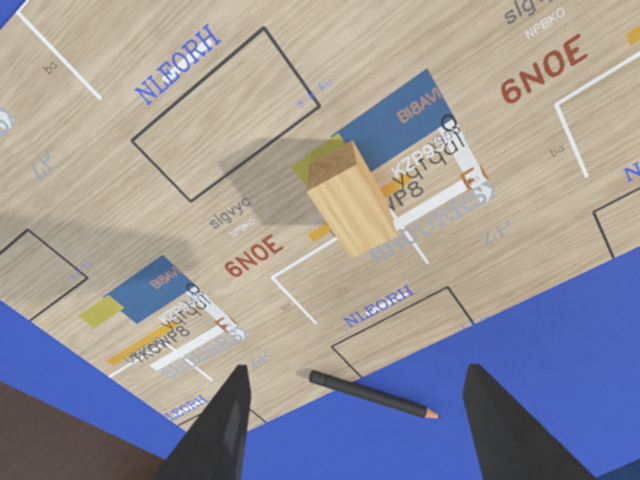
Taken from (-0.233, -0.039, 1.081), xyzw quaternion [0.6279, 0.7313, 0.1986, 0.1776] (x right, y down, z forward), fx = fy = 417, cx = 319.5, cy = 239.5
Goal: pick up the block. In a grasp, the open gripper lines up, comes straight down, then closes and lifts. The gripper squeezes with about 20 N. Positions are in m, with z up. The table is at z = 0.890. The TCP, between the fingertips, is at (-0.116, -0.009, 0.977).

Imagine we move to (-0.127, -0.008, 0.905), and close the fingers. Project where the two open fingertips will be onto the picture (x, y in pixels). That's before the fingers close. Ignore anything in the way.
(275, 249) and (432, 247)

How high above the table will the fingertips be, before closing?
0.015 m

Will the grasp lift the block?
No
